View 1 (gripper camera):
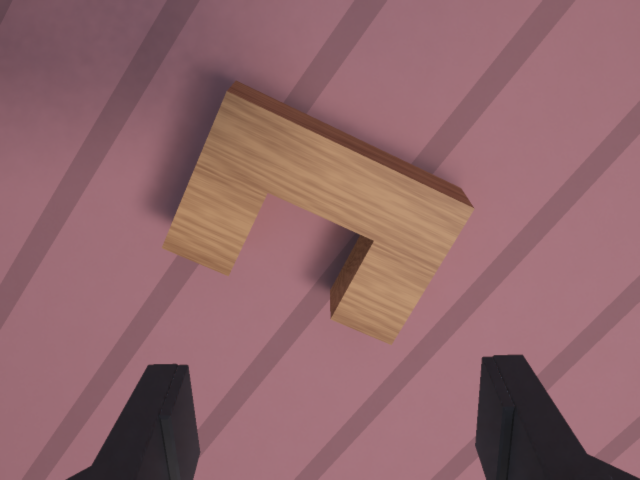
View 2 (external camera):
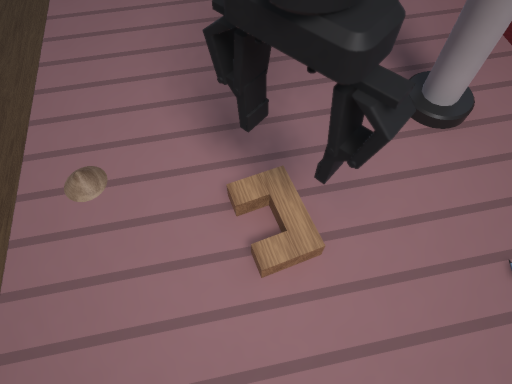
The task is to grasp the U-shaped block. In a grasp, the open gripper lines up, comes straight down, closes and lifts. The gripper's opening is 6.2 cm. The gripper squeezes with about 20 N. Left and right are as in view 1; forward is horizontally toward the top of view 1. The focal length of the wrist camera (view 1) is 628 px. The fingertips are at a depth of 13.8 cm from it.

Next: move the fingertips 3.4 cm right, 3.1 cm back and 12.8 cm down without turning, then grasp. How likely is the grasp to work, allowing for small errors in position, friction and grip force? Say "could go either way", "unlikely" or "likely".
could go either way
